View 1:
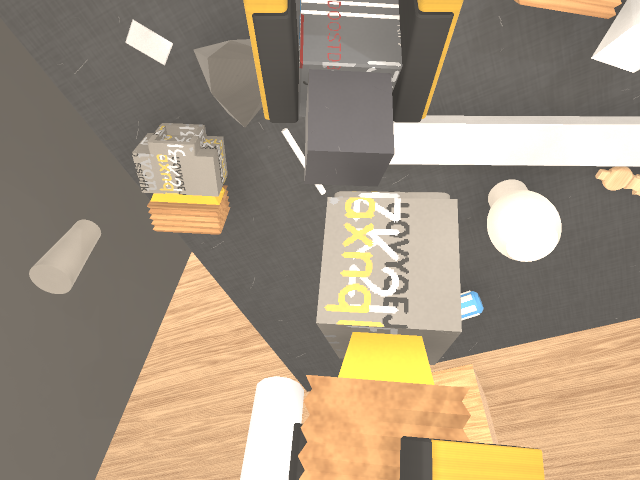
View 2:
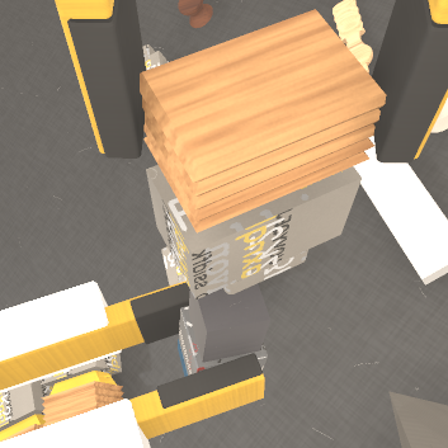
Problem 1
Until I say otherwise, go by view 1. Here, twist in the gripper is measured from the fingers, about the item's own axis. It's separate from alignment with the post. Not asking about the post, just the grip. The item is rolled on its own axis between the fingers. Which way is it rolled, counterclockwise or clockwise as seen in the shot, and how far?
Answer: Counterclockwise, 28°
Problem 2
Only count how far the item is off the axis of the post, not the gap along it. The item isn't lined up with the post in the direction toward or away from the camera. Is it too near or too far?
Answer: Too far
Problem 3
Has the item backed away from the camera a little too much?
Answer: Yes
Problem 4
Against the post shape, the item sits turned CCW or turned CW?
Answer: CCW
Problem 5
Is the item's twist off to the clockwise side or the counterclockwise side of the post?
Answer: counterclockwise
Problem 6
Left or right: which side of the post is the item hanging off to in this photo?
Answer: right
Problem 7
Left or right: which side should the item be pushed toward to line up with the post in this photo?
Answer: left
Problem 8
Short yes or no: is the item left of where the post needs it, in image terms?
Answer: No
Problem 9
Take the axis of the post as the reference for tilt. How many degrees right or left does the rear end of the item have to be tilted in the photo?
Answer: 4° right.
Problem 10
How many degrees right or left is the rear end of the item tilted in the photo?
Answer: 4° left.
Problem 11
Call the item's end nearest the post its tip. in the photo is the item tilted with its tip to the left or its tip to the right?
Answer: right
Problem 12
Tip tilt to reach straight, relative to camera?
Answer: 8° toward the camera.
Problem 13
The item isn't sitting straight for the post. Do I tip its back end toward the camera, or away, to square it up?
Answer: Away
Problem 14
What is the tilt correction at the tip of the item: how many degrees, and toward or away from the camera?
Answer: 8° toward the camera
